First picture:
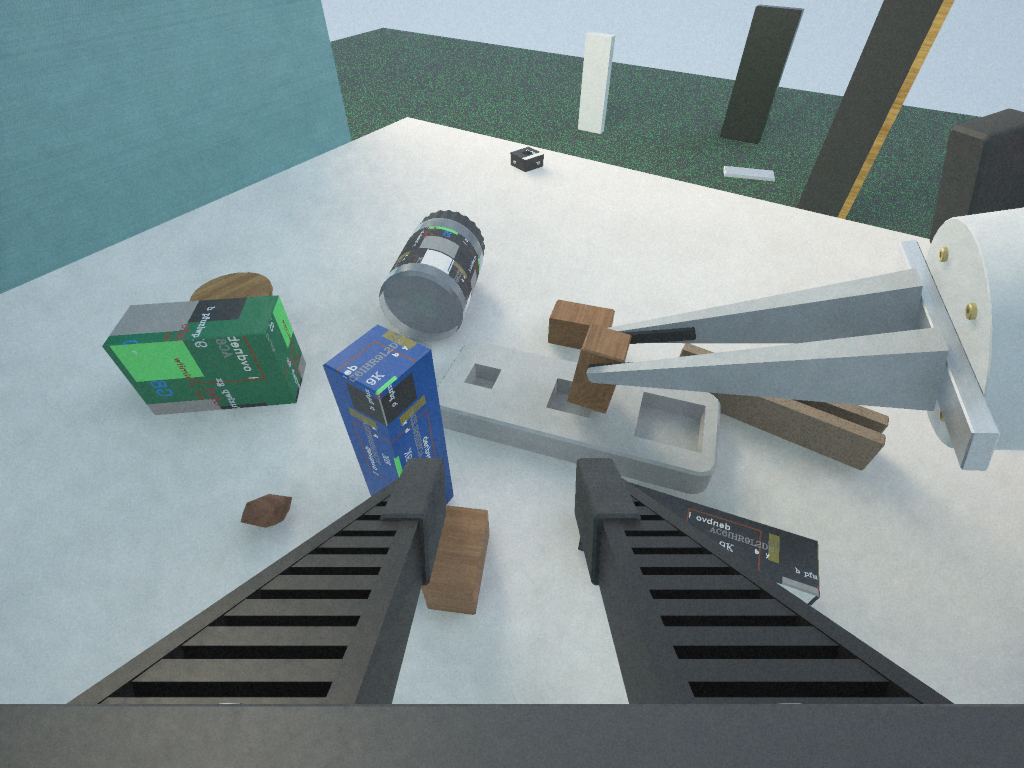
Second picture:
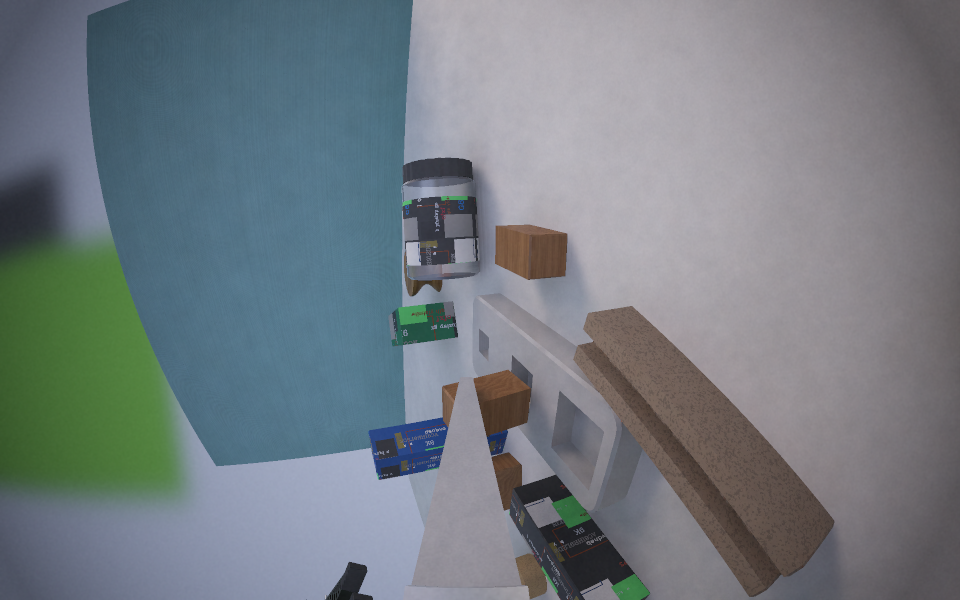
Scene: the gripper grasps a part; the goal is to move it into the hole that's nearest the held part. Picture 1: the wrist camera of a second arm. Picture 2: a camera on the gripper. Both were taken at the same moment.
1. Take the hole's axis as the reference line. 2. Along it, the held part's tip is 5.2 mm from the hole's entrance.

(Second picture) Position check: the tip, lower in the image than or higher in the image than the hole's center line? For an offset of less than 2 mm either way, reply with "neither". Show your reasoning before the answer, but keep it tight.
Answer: Tip at x=519, y=395, hole at x=520, y=383
Gap along the axis ≈ 5.2 mm
Pushed straight in, it lands at x=528, y=393
Its miss has a component of 11.0 px toward the bottom of the picture
Scale that way ≈ 2.0 px/mm
Offset = 11.0 / 2.0 = 5.5 mm
Final answer: Lower
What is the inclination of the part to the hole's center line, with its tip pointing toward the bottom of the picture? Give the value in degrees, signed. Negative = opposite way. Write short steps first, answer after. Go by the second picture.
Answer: Tip at x=519, y=395
30 mm back along its center line: x=462, y=411
If it were straight, that would be at x=460, y=408
The difference has a component of 3.9 px toward the bottom of the picture
At about 2.19 px/mm, that's 3.9 / 2.19 = 1.8 mm
Its rear end leans asin(1.8 / 30) = 3° that way, so its tip points toward the top of the picture
Final answer: -3
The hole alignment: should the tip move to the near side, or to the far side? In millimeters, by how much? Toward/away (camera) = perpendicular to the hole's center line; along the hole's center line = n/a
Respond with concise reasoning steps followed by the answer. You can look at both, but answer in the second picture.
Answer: The second picture: tip at x=519, y=395, hole at x=520, y=383
The first picture: tip at x=590, y=395, hole at x=572, y=397
Let g be the gap along the axis, d the offset away from the second picture's camera, and s the offset downward in the second picture
s ≈ 5.5 mm
In the second picture it looks 1.9 mm out along the axis: 0.91 g + 0.42 d - 0.01 s = 1.9
In the first picture it looks 8.3 mm across the axis (right is positive): -0.89 d + 0.45 s = 8.3
Solving: g = 5.2 mm, d = -6.5 mm
Final answer: 6.5 mm to the far side
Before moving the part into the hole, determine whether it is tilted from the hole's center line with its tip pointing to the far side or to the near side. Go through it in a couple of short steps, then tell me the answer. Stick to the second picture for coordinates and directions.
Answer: If it were straight, the part would be seen about 66° from end-on
It's seen about 61° from end-on
Its rear end leans 66 - 61 = 5° to the near side, so its tip points to the far side
Final answer: Far side
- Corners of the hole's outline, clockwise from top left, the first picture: x=557, y=378, x=598, y=387, x=589, y=418, x=546, y=407
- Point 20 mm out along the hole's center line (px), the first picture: x=576, y=368
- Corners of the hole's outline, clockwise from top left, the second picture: x=512, y=354, x=532, y=374, x=529, y=413, x=509, y=391
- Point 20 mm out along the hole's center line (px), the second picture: x=483, y=391
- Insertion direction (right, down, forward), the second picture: [0.94, -0.12, 0.32]
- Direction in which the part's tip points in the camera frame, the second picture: [0.90, -0.15, 0.41]
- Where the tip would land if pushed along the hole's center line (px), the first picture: x=589, y=402
